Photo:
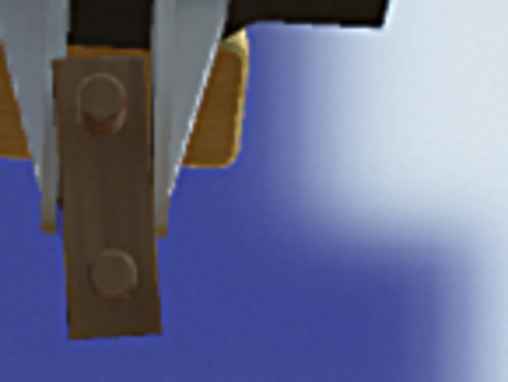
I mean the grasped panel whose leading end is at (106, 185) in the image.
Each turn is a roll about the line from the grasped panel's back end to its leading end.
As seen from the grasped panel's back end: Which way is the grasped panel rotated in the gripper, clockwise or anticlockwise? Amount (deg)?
5° clockwise
